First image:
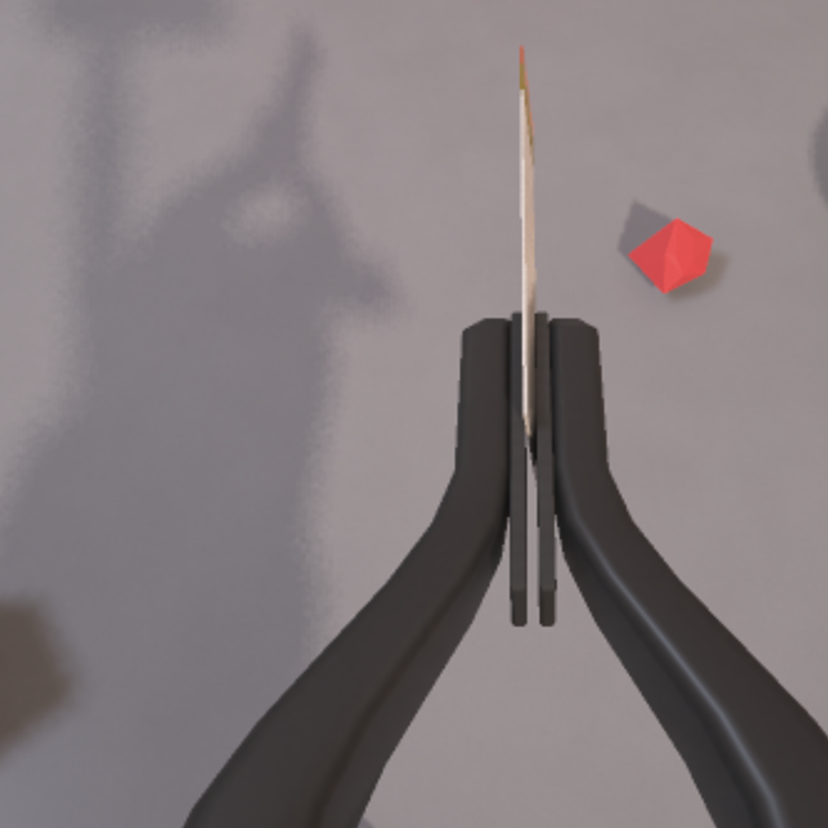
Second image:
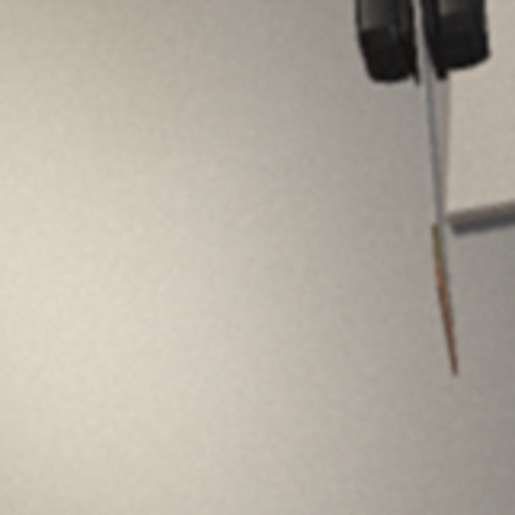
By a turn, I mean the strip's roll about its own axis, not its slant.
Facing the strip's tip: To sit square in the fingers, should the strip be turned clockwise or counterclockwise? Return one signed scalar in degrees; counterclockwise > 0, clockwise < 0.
4.8

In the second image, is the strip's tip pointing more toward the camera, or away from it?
toward

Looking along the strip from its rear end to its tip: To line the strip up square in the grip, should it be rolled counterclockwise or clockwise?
clockwise
